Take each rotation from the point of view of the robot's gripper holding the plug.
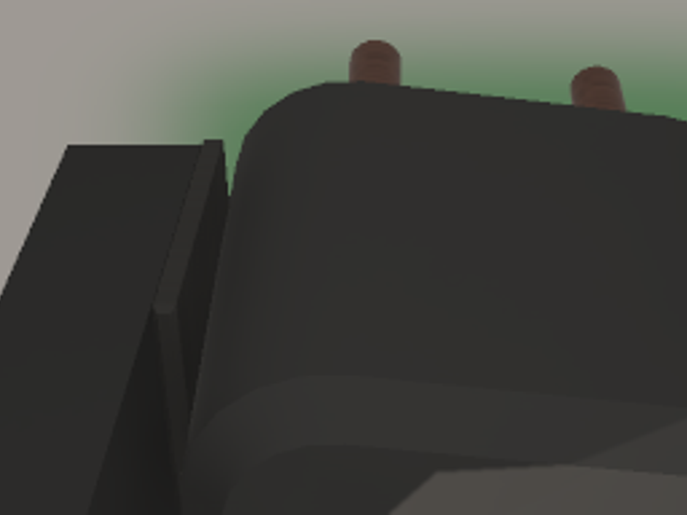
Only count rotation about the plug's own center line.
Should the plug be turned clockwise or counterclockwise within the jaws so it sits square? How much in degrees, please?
9.8° counterclockwise
